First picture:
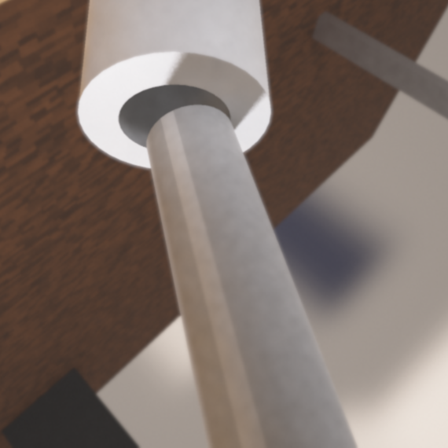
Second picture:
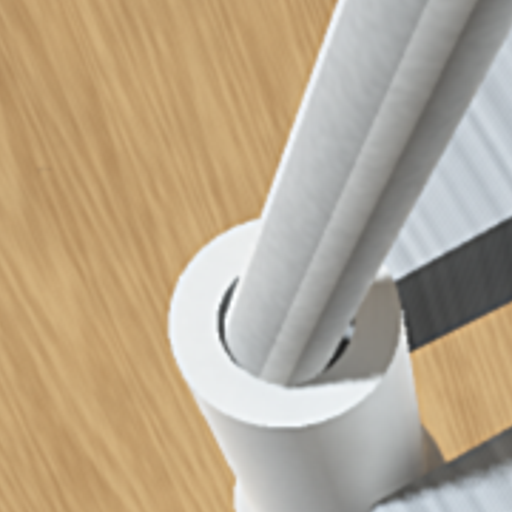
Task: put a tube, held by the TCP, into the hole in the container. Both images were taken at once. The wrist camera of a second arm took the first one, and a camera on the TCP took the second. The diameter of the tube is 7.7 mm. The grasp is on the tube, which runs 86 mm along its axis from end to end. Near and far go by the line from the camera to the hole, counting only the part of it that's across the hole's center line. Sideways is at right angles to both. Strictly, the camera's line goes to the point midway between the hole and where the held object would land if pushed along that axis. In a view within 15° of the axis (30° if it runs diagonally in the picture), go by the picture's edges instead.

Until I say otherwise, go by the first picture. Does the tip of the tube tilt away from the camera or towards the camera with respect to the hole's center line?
away

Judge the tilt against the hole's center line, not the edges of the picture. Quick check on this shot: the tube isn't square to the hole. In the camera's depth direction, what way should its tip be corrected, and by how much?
Toward the camera, 13.9°

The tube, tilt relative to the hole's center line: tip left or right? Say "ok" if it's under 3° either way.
left

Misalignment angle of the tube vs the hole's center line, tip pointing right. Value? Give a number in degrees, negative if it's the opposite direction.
-10.4

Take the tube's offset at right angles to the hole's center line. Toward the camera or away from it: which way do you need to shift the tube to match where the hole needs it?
Toward

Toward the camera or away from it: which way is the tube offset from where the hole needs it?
Away

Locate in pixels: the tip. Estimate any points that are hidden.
(190, 141)

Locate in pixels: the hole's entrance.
(174, 122)

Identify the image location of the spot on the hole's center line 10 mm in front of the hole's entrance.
(174, 230)

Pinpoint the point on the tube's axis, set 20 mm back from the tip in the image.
(256, 365)

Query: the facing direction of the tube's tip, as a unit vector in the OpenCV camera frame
[-0.18, -0.78, 0.60]

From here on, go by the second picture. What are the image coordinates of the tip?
(280, 333)

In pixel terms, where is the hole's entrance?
(286, 319)

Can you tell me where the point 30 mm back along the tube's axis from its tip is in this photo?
(371, 131)

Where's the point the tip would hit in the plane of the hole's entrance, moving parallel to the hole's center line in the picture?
(282, 341)

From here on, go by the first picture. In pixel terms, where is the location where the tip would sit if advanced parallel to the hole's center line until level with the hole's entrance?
(190, 128)

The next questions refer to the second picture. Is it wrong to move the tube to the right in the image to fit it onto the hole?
No

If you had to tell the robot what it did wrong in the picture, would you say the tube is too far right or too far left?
I'd say it's too far left.
